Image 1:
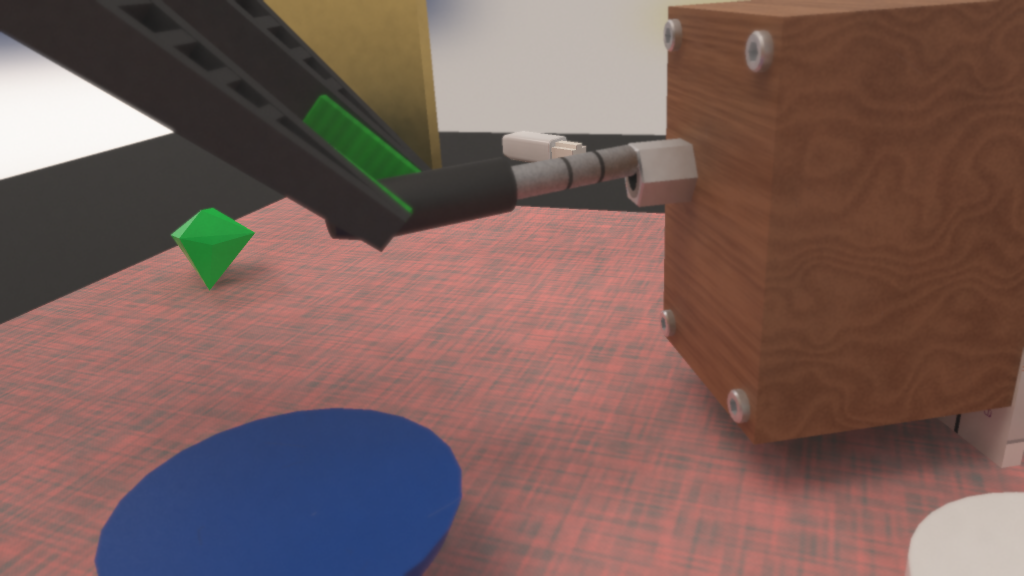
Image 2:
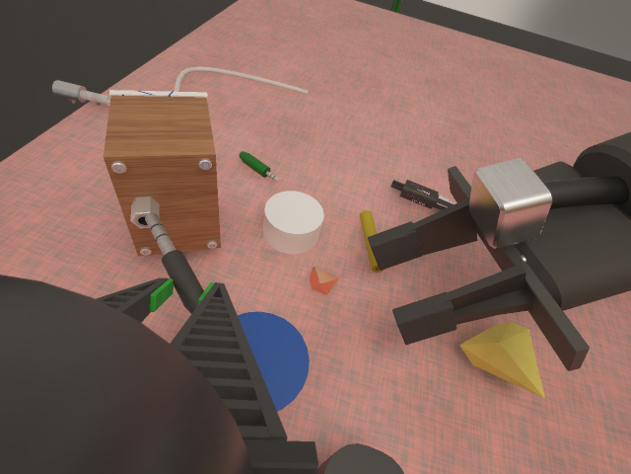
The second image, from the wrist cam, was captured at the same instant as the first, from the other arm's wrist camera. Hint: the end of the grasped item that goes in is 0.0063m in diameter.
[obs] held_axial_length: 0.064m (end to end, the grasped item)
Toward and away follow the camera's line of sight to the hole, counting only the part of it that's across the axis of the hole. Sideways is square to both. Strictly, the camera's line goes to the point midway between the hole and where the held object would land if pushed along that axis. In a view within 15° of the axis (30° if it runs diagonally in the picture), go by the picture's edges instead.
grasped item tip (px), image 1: [632, 159]
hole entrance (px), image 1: [632, 175]
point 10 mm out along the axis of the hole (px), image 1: [586, 179]
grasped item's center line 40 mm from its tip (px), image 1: [456, 194]
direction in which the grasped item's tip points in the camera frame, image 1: [0.88, -0.23, 0.42]
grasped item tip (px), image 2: [150, 216]
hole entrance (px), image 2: [145, 220]
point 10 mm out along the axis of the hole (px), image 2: [144, 235]
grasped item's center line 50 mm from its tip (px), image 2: [189, 288]
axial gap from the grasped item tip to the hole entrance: 1.1 mm
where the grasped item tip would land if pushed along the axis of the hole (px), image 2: [150, 214]
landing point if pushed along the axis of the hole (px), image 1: [637, 159]

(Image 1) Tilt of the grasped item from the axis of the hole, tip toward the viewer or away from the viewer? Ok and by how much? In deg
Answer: away, 19 degrees

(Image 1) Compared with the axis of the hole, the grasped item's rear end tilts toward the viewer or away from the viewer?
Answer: toward

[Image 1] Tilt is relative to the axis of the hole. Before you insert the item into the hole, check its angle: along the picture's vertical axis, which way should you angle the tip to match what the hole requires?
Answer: Down

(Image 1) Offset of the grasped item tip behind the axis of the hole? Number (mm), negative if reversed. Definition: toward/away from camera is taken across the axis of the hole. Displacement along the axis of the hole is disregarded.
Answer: -4.3

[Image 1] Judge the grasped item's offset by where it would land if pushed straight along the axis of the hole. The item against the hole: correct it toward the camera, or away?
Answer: away
